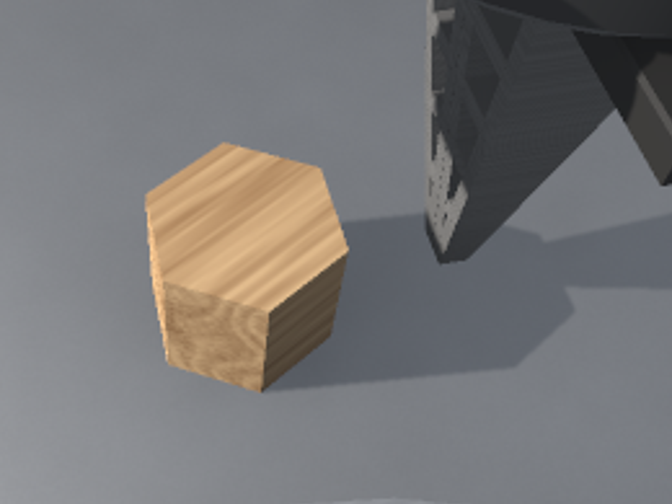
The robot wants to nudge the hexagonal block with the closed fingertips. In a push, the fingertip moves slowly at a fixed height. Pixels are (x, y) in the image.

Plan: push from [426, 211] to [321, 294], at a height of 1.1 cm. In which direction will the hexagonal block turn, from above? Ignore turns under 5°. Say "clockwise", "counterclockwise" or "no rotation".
clockwise

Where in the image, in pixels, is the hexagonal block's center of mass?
[242, 268]

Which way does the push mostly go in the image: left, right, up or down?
left
